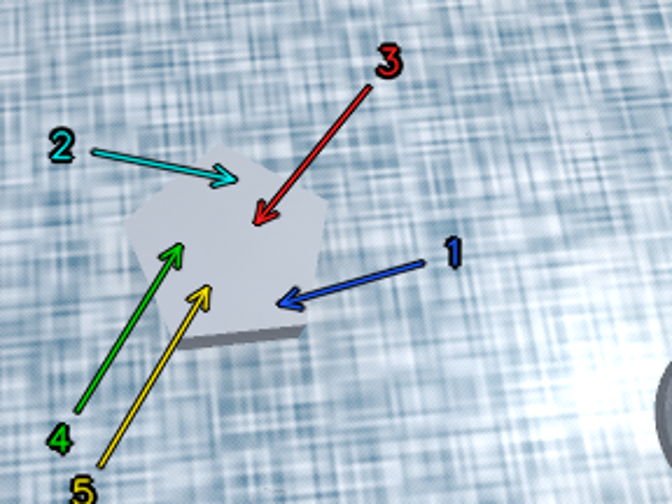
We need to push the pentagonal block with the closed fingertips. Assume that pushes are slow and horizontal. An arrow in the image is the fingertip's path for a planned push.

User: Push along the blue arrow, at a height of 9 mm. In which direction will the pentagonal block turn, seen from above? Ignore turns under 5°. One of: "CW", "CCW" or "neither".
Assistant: CW
